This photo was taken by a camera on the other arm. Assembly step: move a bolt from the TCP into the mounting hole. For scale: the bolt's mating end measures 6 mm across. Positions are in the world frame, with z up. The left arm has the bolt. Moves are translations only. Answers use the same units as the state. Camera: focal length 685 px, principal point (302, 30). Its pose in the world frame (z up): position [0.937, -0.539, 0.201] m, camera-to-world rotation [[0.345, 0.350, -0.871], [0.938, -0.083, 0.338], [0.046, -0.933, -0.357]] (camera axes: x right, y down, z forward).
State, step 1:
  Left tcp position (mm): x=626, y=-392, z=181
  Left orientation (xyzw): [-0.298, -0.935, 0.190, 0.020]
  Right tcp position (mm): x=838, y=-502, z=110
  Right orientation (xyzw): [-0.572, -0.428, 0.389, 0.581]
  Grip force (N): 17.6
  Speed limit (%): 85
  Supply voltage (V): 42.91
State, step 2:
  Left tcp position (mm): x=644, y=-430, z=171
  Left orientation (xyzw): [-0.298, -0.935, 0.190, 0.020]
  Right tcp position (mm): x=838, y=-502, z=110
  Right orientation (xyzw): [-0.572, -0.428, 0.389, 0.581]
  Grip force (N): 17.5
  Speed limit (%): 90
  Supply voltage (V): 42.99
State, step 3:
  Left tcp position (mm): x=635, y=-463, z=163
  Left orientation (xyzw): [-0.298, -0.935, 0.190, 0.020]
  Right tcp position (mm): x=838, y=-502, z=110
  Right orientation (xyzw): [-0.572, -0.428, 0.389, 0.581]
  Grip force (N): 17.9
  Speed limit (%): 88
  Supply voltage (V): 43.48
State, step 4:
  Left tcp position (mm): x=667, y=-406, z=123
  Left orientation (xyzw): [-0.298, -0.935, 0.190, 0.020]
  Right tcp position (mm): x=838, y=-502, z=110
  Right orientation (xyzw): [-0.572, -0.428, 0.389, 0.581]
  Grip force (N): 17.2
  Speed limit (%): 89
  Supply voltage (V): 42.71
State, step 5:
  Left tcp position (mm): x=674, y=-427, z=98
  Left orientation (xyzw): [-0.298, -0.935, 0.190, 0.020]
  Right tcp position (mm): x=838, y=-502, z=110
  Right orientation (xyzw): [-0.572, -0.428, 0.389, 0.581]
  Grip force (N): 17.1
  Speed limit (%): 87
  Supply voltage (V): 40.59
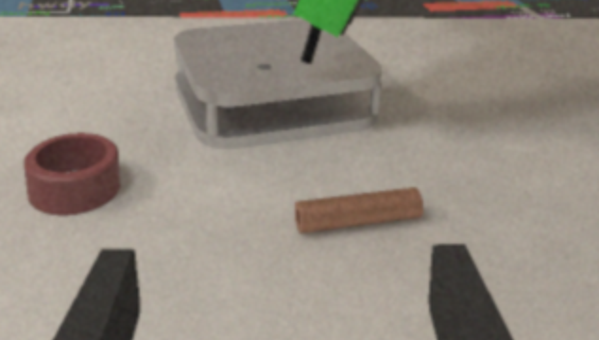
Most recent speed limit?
87%
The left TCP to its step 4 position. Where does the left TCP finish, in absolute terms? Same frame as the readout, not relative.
x=667, y=-406, z=123
